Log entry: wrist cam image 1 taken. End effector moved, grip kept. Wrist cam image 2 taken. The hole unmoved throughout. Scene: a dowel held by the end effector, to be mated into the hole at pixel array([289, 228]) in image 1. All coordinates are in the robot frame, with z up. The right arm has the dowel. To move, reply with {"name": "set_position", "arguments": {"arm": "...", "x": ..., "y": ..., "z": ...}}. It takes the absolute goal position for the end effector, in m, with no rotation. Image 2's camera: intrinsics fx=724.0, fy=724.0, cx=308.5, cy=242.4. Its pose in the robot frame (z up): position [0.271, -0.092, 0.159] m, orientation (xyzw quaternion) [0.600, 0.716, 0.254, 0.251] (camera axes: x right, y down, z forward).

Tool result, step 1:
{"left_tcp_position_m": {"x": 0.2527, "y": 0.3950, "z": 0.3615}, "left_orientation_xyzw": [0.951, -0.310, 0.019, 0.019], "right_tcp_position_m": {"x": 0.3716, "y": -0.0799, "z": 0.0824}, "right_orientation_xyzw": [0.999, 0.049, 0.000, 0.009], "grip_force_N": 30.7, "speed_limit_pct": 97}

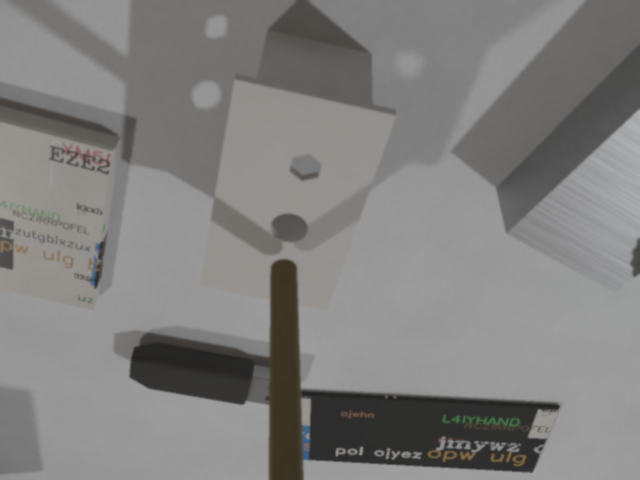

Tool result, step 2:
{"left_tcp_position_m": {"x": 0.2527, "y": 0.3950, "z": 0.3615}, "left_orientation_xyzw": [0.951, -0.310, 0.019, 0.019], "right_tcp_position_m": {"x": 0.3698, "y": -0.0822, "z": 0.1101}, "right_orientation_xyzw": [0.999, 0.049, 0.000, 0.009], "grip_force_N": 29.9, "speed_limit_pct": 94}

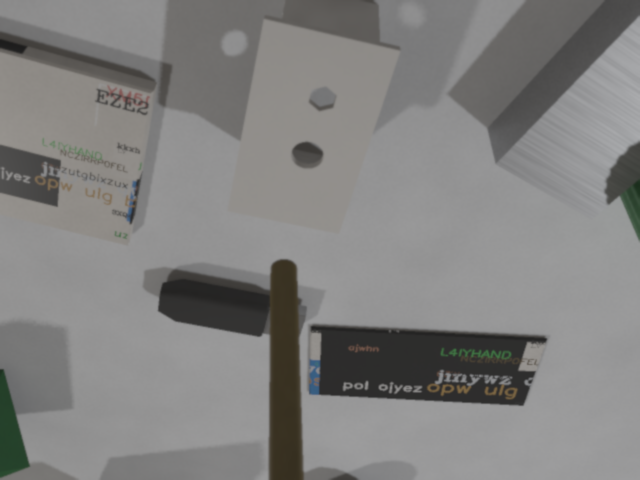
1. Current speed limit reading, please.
94%
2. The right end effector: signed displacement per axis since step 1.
{"x": -0.0018, "y": -0.0023, "z": 0.0277}
